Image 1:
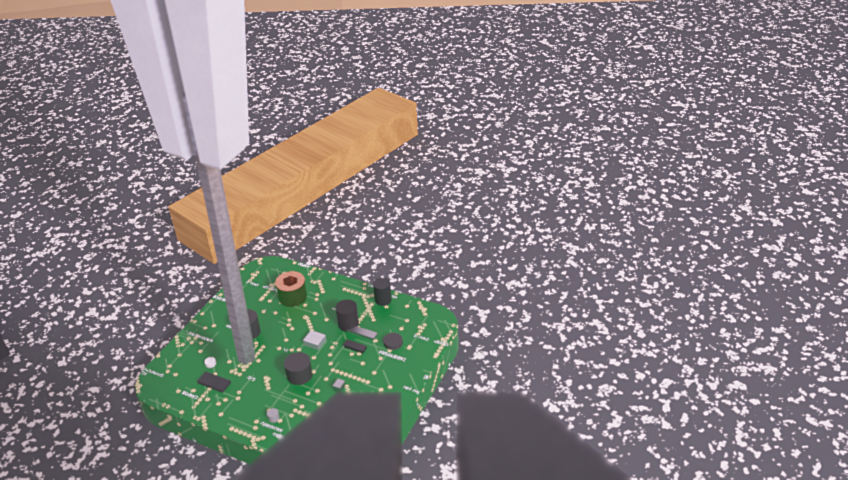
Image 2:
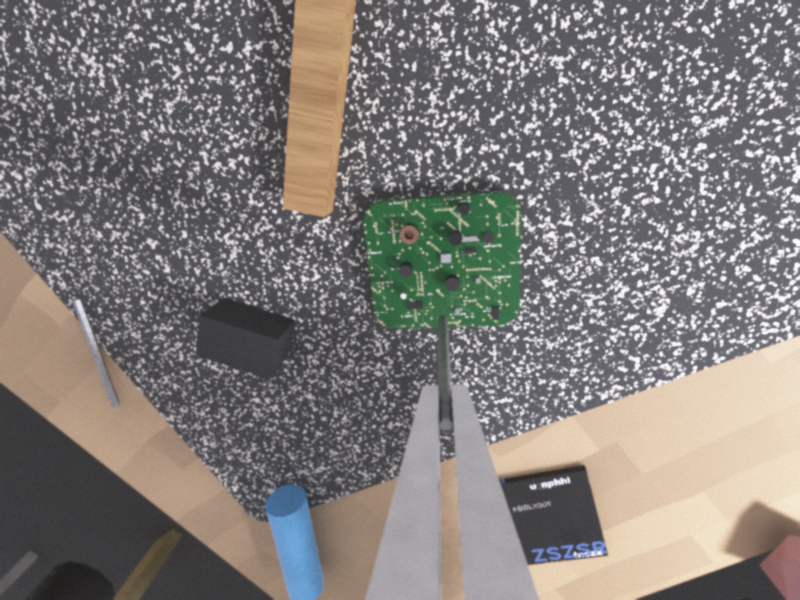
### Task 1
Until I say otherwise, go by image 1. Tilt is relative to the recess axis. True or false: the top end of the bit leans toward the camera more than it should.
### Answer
True

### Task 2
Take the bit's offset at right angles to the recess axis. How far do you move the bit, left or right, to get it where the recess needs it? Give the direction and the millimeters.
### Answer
16.7 mm right

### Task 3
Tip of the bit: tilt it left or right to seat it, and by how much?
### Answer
Right by 1.7°

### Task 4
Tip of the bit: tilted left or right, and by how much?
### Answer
Left by 1.7°

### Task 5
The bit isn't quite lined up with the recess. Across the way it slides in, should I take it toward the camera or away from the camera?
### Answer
away

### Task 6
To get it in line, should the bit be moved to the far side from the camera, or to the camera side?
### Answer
To the far side from the camera, 41.0 mm.

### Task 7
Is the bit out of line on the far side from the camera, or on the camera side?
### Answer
On the camera side, 41.0 mm.
